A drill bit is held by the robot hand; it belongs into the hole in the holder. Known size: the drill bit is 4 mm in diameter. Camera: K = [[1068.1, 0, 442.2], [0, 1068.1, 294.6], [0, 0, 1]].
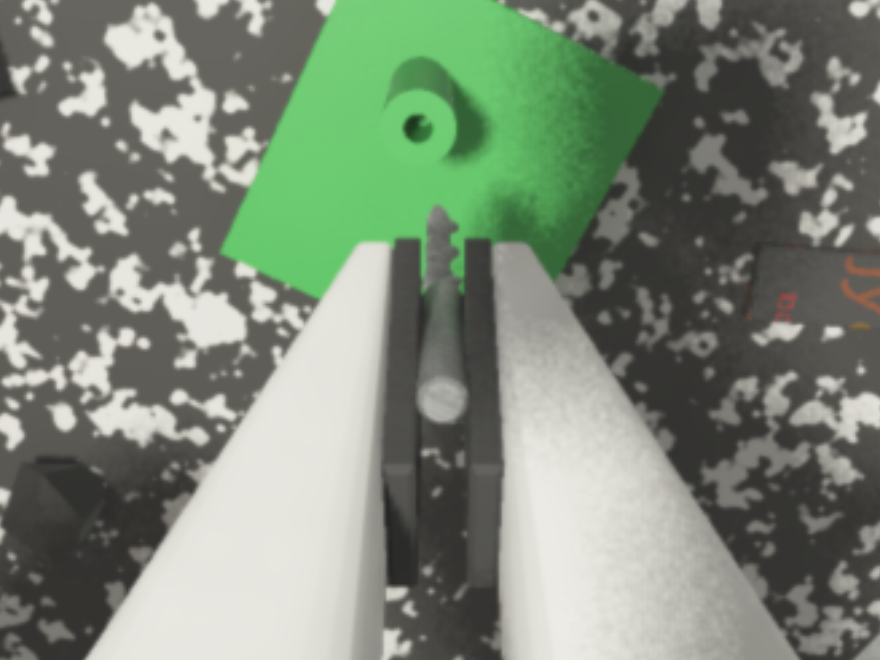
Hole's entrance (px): (417, 128)
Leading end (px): (442, 219)

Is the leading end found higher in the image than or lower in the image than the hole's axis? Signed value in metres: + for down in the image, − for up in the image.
0.0065
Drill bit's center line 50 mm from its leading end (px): (442, 393)
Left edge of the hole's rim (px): (402, 128)

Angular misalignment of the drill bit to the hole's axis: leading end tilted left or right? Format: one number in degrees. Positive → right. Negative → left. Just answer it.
0
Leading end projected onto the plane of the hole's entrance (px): (441, 173)
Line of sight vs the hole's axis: 11 degrees
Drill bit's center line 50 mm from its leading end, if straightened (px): (448, 391)
